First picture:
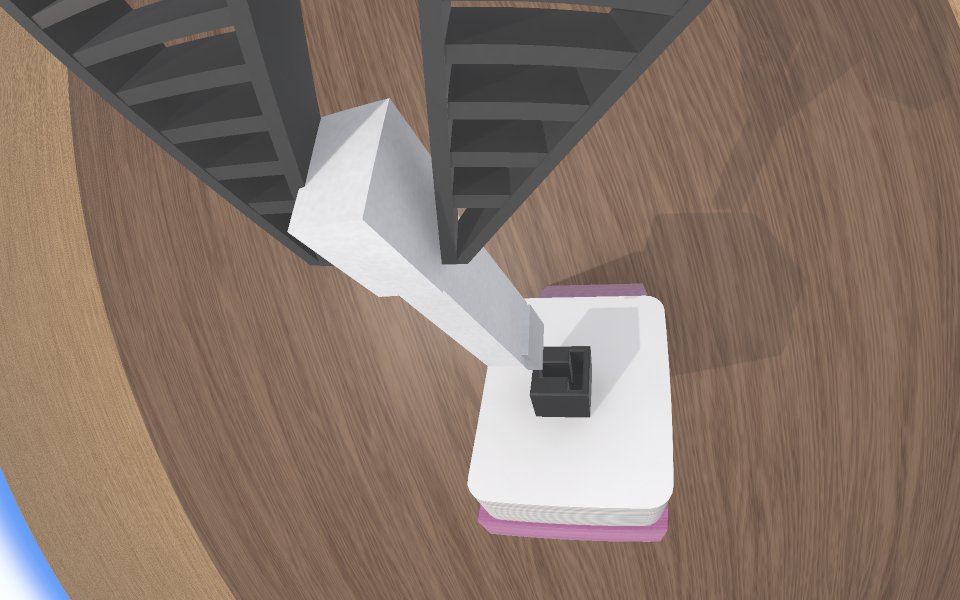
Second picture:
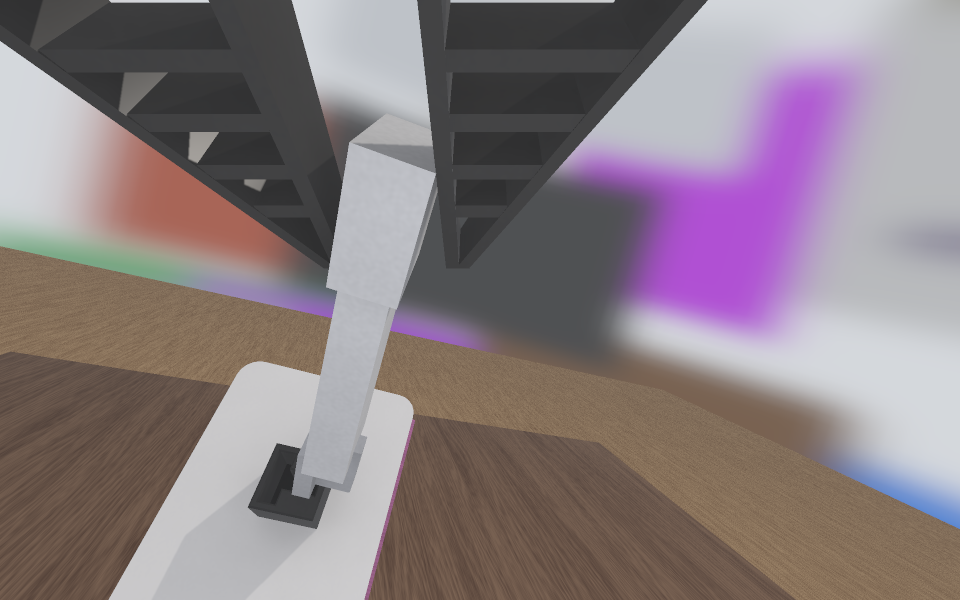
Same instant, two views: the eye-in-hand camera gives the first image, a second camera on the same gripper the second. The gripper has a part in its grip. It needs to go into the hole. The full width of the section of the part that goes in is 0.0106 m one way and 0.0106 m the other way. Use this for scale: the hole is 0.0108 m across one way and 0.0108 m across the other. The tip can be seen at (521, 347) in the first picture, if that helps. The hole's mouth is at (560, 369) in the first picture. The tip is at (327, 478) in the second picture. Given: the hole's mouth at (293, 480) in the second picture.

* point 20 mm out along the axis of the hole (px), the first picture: (551, 320)
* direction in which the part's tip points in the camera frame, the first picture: [0.33, 0.34, 0.88]
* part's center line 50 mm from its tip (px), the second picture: (372, 291)
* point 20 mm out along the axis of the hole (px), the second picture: (280, 455)
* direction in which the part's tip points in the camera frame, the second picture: [-0.33, 0.77, 0.55]
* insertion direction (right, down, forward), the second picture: [-0.23, 0.57, 0.79]
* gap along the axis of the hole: 10 mm
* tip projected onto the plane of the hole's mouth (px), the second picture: (330, 488)
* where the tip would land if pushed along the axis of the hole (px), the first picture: (527, 369)

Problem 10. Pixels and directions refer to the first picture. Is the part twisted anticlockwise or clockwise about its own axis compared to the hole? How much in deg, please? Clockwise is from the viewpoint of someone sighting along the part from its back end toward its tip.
clockwise, 0.2 degrees

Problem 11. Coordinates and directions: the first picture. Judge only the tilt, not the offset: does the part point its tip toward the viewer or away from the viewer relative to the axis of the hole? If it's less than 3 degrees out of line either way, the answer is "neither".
away

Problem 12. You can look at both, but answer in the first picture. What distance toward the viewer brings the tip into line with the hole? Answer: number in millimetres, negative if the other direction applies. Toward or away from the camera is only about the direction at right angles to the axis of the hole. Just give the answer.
2

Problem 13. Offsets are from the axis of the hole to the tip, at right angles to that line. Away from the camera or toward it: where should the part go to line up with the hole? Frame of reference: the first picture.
Toward it

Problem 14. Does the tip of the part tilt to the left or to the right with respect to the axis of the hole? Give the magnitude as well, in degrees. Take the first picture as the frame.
right, 8.6 degrees

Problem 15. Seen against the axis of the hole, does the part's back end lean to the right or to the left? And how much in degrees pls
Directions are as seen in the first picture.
left, 8.6 degrees

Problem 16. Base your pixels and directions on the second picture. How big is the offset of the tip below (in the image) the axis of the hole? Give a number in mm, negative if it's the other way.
1

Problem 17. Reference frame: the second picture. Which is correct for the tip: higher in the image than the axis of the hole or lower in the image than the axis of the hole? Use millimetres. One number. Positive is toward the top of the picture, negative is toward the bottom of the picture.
-1
